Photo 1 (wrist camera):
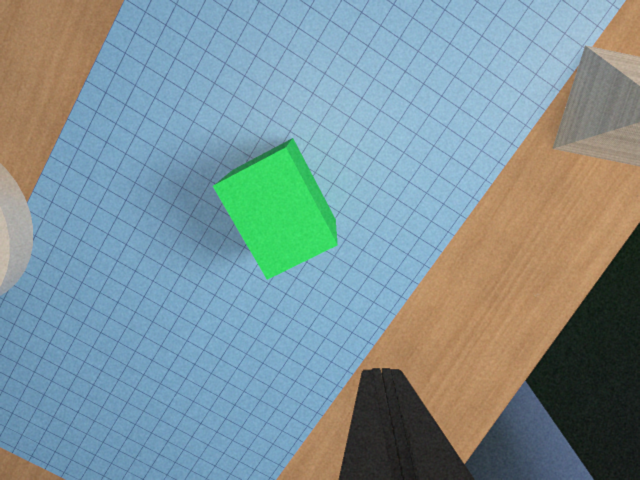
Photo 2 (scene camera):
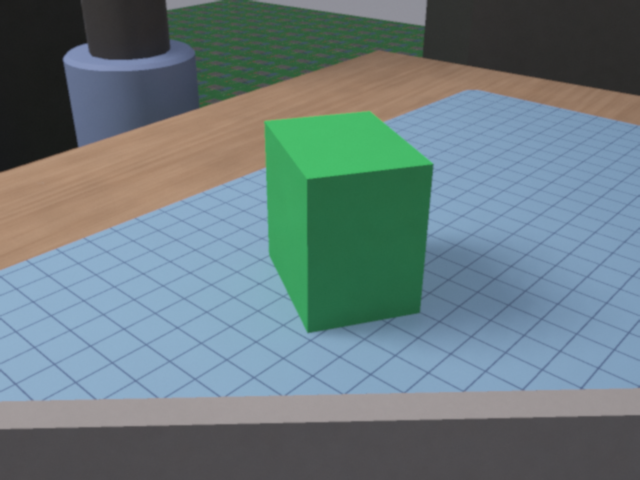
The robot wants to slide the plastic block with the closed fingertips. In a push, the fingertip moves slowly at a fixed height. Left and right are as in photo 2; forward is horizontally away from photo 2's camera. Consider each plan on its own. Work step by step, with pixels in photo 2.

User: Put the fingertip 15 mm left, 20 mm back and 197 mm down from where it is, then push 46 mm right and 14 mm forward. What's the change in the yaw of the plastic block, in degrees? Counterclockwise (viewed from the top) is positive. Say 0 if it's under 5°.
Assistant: Center of mass: (340, 215)
Path: (194, 289) to (329, 268)
The line of the push goes through the center of mass.
That leaves almost no lever to turn it.
Answer: 0

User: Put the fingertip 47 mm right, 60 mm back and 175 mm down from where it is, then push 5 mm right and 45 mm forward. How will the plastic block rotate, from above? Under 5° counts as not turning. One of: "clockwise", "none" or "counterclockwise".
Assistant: Center of mass: (340, 215)
Path: (391, 299) to (395, 224)
Looking along the push, its line passes 19 mm right of the center of mass.
Pushing on the right turns it counterclockwise.
Answer: counterclockwise

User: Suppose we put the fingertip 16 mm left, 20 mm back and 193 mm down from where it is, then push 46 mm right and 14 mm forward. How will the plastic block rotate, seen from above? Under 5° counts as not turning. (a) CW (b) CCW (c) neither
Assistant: Center of mass: (340, 215)
Path: (190, 278) to (327, 258)
The line of the push goes through the center of mass.
That leaves almost no lever to turn it.
Answer: c

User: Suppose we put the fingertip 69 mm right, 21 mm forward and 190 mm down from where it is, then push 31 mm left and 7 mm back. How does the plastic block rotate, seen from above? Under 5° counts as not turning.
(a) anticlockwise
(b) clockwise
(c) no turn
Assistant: Center of mass: (340, 215)
Path: (425, 217) to (346, 225)
Looking along the push, its line passes 17 mm right of the center of mass.
Pushing on the right turns it counterclockwise.
Answer: a

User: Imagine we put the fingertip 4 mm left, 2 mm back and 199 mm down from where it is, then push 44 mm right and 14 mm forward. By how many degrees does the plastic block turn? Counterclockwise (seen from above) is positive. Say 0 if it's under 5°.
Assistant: Center of mass: (340, 215)
Path: (231, 266) to (350, 248)
Looking along the push, its line passes 14 mm left of the center of mass.
Pushing on the left turns it clockwise.
Answer: -56

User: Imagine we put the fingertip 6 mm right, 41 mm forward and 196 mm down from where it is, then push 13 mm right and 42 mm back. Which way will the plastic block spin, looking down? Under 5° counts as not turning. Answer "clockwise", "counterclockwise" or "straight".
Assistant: Center of mass: (340, 215)
Path: (267, 206) to (296, 257)
Looking along the push, its line passes 14 mm right of the center of mass.
Pushing on the right turns it counterclockwise.
Answer: counterclockwise

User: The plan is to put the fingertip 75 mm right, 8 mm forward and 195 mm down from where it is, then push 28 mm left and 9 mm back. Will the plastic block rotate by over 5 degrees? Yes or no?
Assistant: Center of mass: (340, 215)
Path: (444, 245) to (372, 256)
The line of the push goes through the center of mass.
That leaves almost no lever to turn it.
Answer: No
